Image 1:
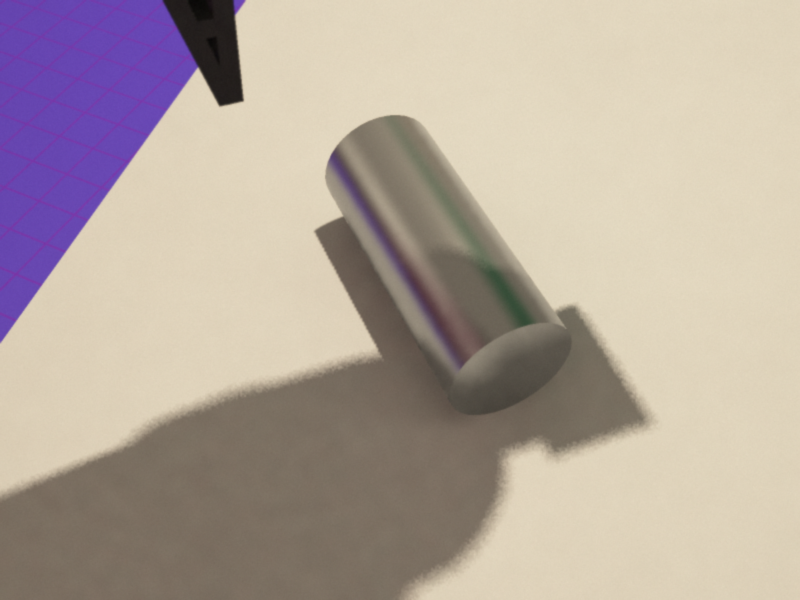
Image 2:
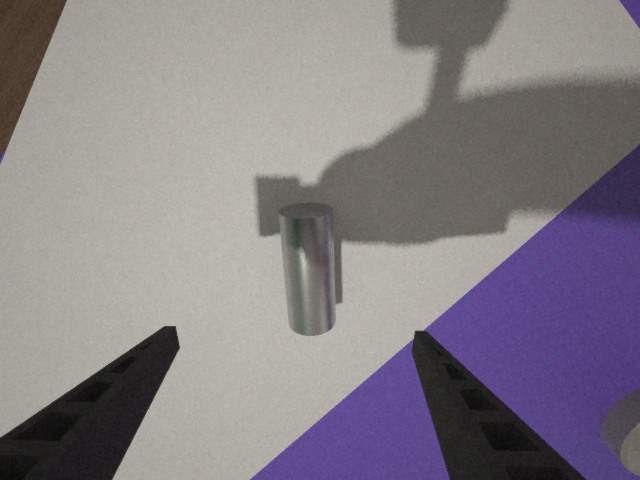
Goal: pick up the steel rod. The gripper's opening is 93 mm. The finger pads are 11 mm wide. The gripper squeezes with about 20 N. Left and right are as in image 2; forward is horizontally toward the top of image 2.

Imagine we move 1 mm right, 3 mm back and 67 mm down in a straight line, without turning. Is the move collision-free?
Yes
